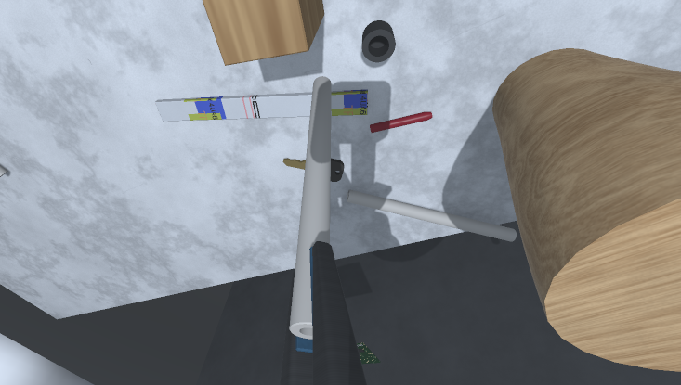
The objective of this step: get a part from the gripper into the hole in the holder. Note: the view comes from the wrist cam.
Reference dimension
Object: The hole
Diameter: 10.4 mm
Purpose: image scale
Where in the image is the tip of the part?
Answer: (322, 84)
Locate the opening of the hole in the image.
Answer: (378, 46)
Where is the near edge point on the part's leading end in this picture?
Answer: (322, 76)
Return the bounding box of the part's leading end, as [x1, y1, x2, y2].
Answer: [313, 76, 331, 92]
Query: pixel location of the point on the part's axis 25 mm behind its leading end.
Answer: (320, 110)
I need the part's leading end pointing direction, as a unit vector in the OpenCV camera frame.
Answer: [0.10, -0.67, 0.74]
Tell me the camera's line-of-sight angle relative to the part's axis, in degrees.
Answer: 28 deg
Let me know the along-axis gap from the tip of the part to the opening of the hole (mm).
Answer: 10 mm
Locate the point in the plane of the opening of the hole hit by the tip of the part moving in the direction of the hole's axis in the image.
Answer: (324, 77)
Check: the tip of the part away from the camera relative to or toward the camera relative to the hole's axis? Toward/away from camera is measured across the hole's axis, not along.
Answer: away
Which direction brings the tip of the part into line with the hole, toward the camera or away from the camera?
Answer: toward
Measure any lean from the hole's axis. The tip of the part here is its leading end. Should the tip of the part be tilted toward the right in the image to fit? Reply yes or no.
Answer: yes
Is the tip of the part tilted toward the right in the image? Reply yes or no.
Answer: no
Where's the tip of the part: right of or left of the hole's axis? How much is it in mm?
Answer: left, 27 mm
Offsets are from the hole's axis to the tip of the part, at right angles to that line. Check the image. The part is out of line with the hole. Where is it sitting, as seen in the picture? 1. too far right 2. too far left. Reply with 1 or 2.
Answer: 2
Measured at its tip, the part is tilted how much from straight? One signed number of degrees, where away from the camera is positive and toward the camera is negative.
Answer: -5°
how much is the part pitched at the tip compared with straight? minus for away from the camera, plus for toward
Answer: +5°
